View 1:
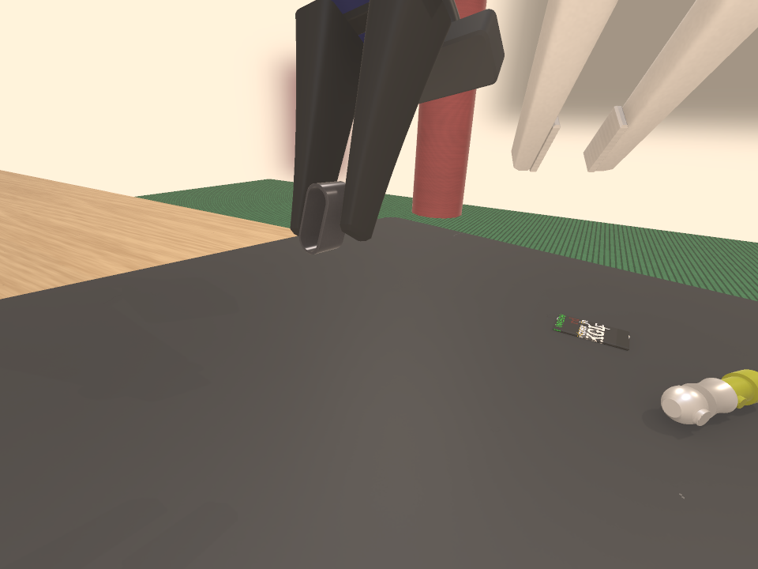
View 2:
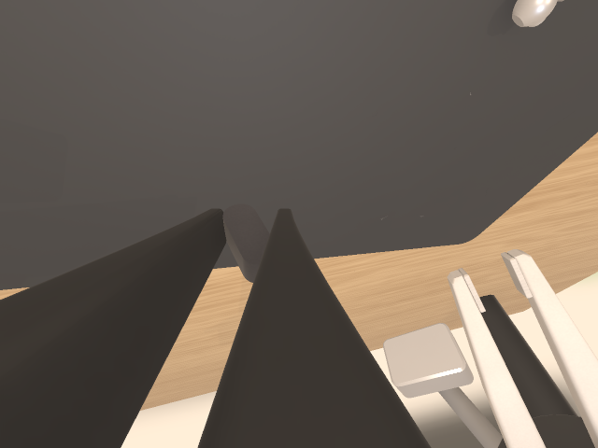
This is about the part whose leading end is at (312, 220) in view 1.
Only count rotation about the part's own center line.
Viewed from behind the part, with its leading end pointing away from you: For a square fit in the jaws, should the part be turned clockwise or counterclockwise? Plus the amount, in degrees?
Clockwise, 30°

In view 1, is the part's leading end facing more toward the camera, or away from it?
Toward

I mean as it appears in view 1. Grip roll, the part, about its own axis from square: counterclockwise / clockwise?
Clockwise
